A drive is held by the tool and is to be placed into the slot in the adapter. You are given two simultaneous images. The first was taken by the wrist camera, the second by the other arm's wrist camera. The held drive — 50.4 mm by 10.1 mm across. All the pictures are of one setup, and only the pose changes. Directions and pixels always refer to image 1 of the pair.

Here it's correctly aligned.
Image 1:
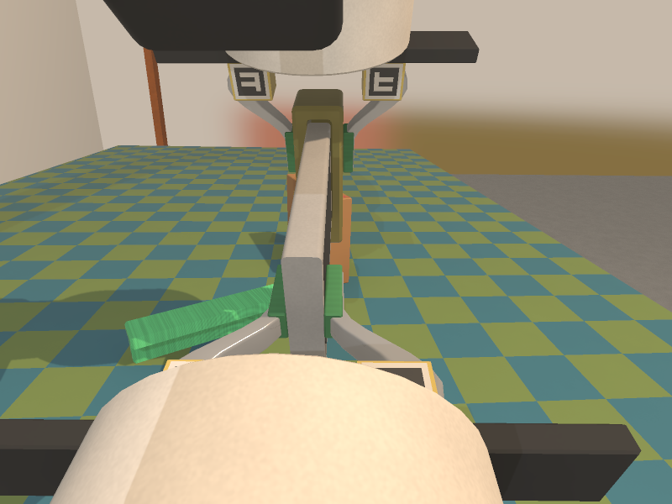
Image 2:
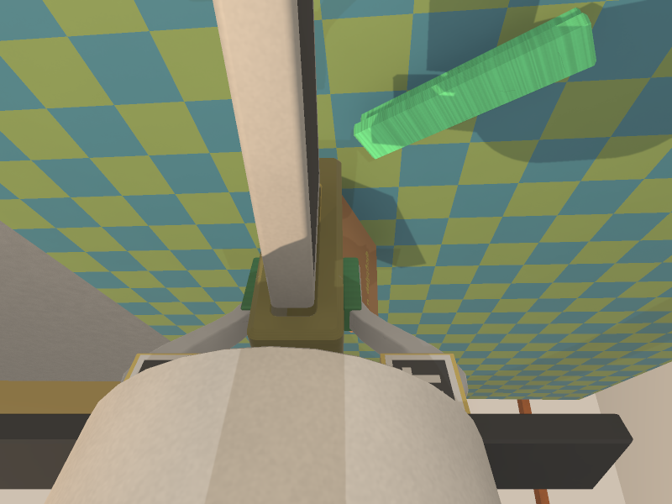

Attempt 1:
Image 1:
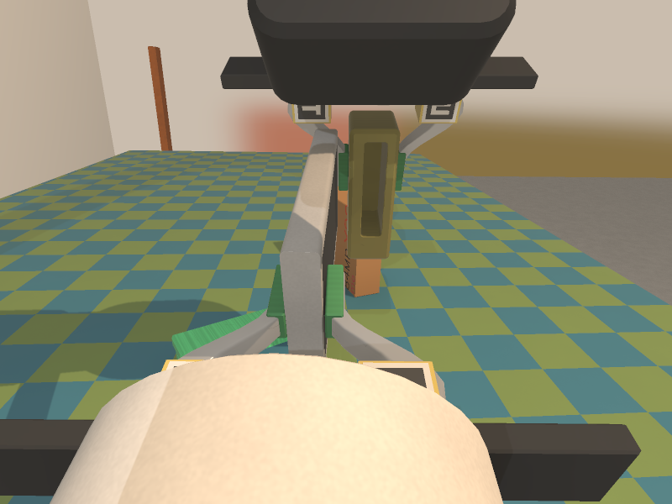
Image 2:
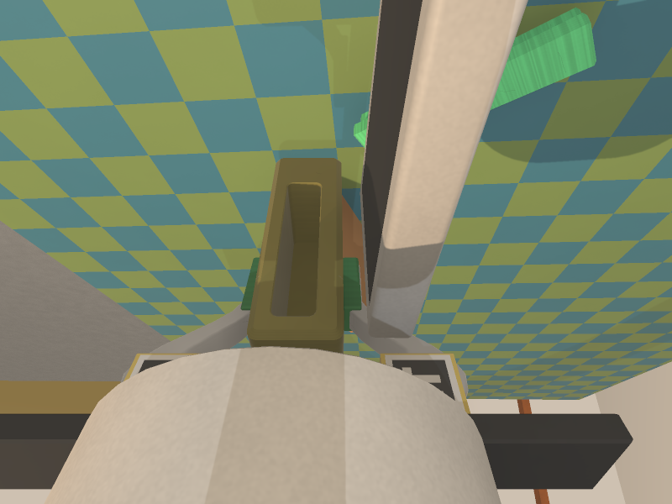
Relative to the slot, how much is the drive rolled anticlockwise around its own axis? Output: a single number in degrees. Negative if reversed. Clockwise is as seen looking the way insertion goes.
0
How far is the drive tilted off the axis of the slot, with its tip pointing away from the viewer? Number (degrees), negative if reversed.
+2
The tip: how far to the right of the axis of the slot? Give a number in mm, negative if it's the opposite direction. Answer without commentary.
-22.0

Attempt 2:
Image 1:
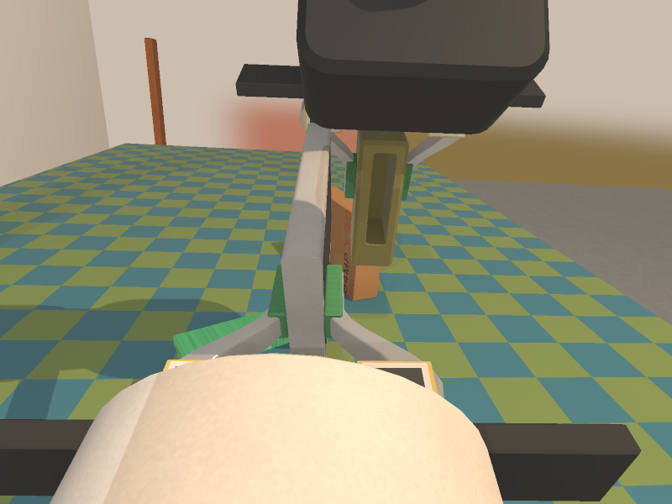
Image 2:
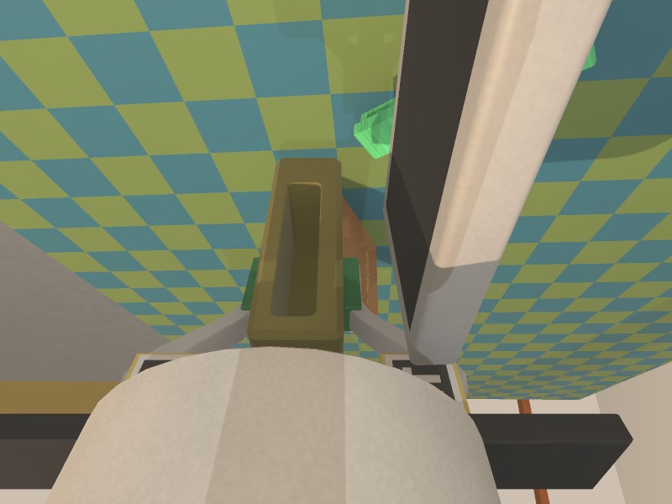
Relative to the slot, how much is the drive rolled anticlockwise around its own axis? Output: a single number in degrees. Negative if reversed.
+2
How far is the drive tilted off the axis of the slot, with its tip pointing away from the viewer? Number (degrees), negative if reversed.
0
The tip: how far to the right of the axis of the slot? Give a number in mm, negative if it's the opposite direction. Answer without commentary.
-28.2

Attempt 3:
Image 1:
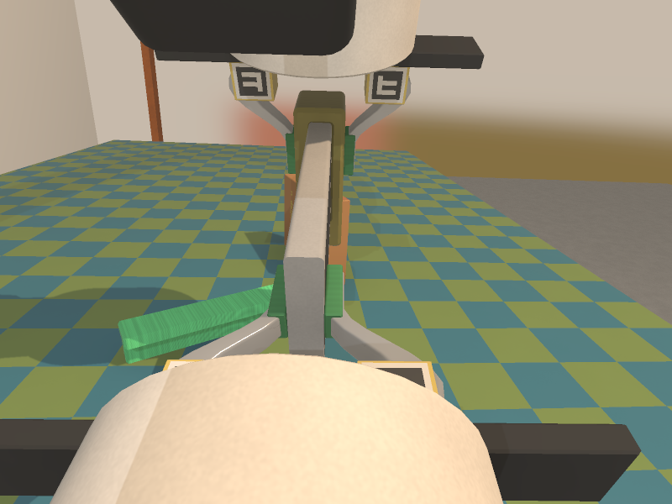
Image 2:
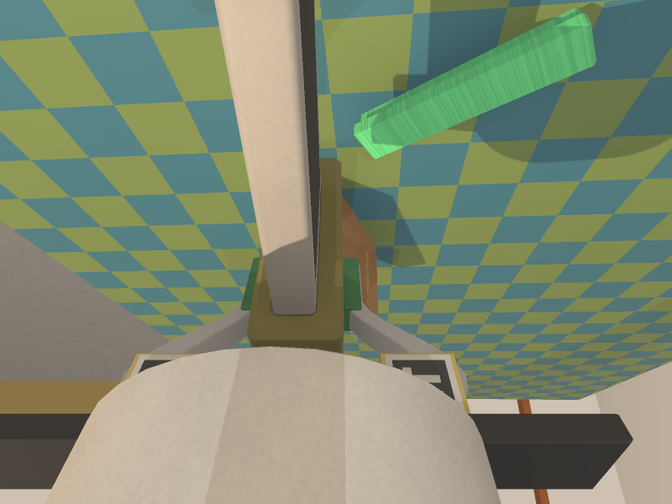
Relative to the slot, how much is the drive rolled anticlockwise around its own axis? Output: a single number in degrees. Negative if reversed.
0
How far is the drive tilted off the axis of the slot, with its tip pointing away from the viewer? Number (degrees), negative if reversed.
0
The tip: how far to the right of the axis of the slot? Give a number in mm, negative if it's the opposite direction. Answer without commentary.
-0.3
